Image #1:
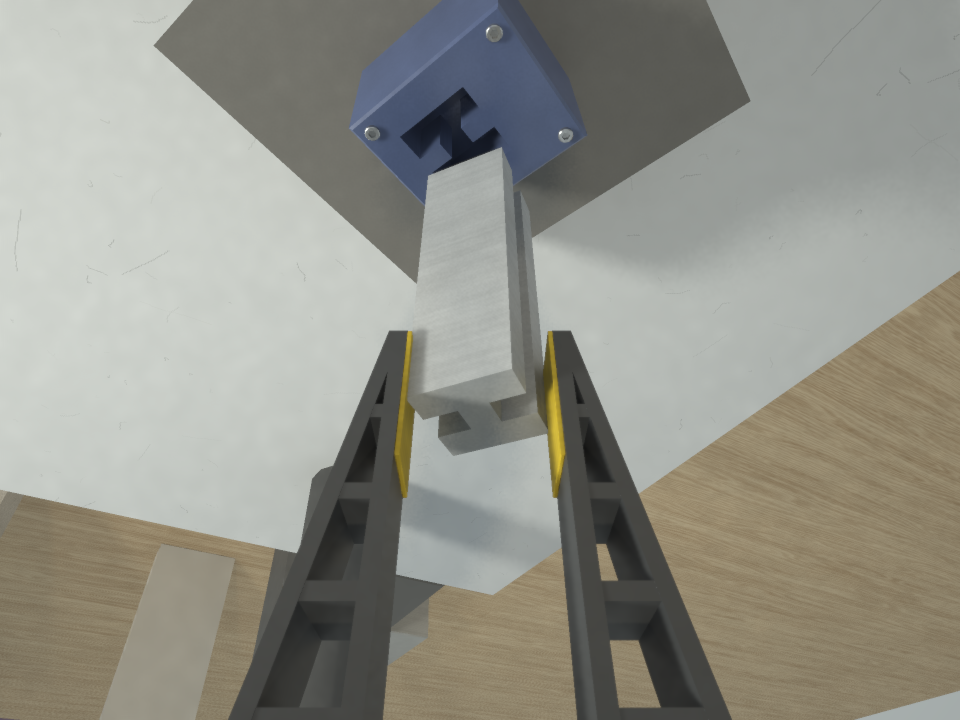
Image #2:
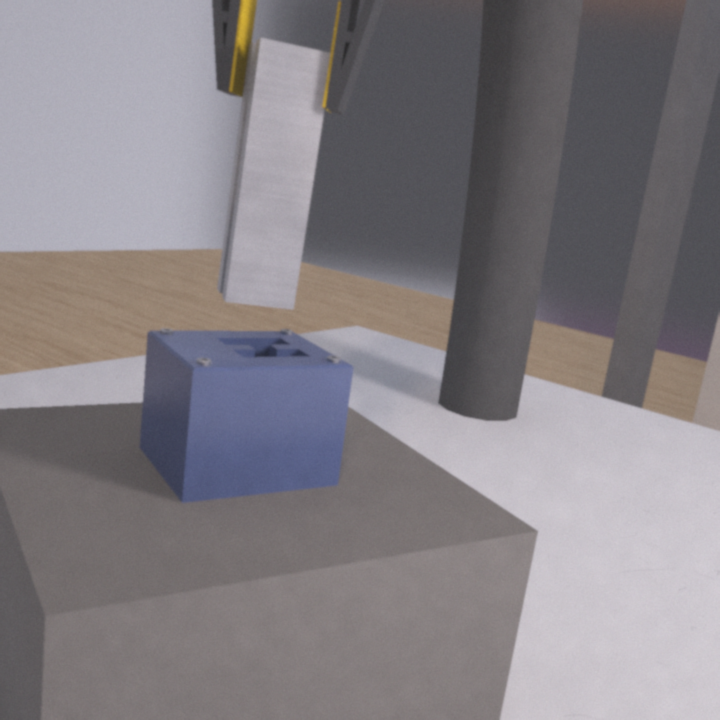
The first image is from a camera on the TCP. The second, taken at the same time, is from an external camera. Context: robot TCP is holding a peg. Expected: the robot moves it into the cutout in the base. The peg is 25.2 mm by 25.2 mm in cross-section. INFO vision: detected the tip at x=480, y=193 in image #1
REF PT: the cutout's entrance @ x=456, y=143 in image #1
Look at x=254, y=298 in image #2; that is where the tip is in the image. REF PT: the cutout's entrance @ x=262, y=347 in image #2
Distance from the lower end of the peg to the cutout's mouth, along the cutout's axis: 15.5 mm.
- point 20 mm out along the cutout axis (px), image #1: x=457, y=174
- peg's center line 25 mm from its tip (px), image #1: x=480, y=240
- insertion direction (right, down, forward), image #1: [-0.04, -0.73, 0.69]
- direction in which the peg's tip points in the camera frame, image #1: [0.00, -0.74, 0.67]
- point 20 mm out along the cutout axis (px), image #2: x=268, y=294
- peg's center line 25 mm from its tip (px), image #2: x=263, y=233
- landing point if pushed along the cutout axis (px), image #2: x=250, y=338
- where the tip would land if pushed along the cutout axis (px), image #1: x=478, y=169
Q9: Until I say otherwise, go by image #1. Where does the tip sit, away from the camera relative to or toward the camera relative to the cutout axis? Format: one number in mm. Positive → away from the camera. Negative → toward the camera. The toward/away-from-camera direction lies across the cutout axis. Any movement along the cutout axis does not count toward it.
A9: 10
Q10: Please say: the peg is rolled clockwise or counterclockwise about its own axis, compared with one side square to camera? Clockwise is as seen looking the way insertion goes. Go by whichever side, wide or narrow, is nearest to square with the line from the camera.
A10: counterclockwise
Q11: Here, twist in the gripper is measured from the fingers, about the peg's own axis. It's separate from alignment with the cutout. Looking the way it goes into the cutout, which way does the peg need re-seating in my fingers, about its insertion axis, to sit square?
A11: Clockwise
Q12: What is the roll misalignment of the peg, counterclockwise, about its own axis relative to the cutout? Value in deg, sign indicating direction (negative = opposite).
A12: -14
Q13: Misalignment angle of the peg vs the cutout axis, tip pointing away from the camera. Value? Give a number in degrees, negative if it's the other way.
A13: -1
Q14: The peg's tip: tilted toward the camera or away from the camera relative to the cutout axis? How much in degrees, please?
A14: 1° toward
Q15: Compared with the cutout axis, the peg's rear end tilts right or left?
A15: left
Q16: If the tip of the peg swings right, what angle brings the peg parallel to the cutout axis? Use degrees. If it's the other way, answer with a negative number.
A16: -2
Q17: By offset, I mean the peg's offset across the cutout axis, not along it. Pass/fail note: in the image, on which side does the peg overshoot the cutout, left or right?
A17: Right
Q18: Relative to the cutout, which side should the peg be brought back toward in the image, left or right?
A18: Left
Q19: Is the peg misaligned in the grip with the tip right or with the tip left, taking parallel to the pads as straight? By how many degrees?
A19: 0°
